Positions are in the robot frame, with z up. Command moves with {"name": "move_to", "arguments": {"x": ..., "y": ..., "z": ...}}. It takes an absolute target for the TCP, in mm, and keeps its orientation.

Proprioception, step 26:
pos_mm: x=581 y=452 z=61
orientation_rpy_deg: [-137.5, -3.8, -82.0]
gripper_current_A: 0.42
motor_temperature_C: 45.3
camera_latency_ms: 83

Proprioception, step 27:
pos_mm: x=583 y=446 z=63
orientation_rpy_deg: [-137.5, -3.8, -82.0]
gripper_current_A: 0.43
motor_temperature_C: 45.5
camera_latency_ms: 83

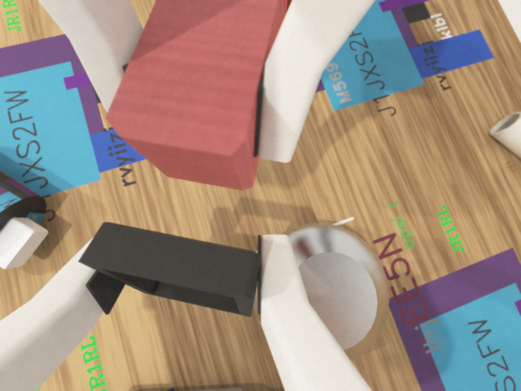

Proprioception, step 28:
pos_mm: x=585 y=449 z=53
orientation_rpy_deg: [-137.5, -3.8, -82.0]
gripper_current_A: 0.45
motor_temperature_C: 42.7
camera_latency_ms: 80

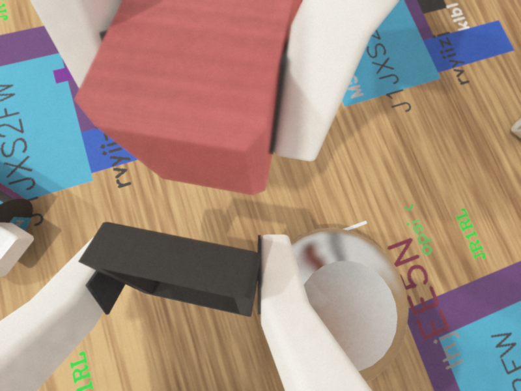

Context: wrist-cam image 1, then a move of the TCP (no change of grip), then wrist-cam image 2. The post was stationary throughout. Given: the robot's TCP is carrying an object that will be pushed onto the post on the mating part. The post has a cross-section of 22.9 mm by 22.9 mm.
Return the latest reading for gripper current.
0.45 A
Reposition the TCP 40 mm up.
{"name": "move_to", "arguments": {"x": 585, "y": 449, "z": 93}}
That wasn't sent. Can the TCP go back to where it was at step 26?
{"name": "move_to", "arguments": {"x": 581, "y": 452, "z": 61}}
